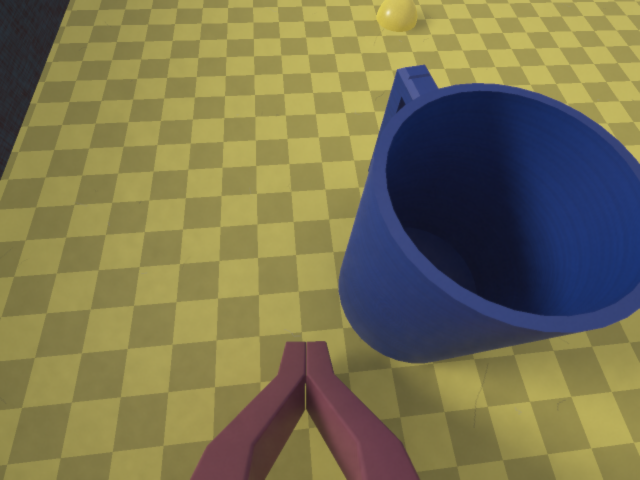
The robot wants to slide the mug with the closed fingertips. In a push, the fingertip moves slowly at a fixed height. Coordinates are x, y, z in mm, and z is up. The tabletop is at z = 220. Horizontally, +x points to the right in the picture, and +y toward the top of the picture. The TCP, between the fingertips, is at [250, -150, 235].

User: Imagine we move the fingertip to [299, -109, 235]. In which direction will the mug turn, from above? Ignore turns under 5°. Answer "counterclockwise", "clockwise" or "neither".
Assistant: neither

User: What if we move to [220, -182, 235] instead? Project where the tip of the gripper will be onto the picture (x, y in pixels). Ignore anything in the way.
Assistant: [228, 442]

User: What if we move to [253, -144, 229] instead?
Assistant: [312, 346]

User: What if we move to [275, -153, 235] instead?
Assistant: [361, 365]

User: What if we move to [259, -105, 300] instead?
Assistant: [334, 193]
